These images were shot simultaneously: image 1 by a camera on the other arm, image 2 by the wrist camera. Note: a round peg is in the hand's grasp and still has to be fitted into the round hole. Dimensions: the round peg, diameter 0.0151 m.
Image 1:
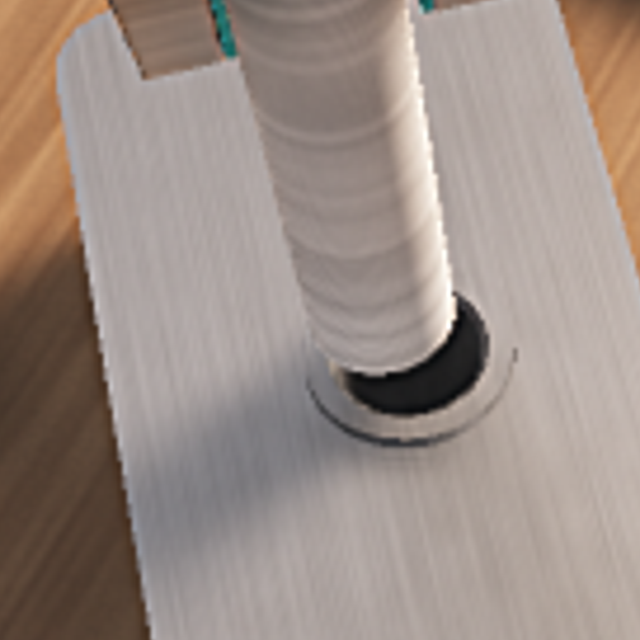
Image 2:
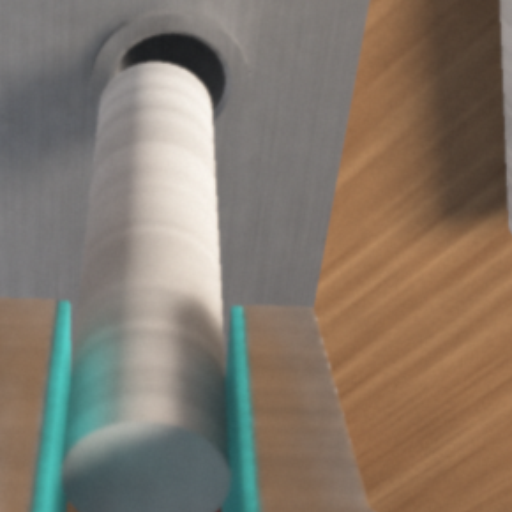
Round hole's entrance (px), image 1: [407, 348]
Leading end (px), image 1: [380, 311]
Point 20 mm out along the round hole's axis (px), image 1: [386, 229]
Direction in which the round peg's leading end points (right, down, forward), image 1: [0.04, 0.40, 0.91]
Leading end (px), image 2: [155, 111]
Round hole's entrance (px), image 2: [170, 85]
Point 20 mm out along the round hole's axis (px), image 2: [171, 167]
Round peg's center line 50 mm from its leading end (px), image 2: [147, 382]
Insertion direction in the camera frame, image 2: [0.02, -0.55, 0.83]
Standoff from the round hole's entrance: 7 mm
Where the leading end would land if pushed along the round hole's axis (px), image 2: [155, 83]
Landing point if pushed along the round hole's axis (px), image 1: [388, 352]

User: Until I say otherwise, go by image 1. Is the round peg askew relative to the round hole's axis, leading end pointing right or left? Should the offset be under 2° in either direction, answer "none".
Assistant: none

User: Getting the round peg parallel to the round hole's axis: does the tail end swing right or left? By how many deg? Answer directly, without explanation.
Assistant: Right, 0.5°

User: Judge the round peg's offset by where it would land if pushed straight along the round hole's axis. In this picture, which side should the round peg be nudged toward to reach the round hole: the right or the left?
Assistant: It should be nudged toward the right.

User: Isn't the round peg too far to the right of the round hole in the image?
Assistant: No
